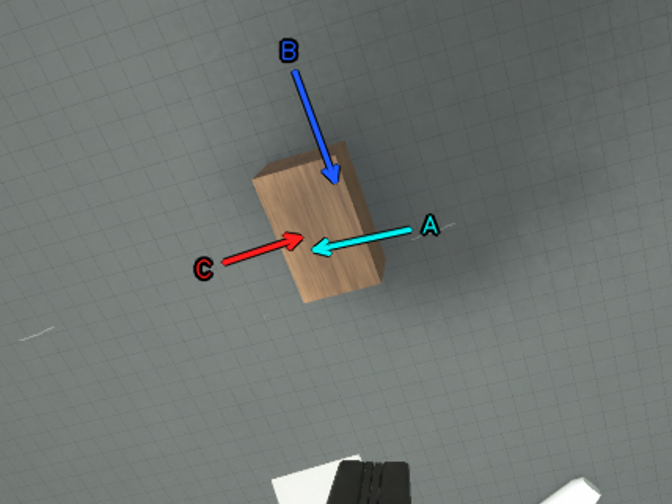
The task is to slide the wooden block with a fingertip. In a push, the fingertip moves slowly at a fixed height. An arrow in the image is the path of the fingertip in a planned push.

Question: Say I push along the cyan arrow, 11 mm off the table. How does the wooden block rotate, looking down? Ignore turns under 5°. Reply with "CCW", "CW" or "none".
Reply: CW
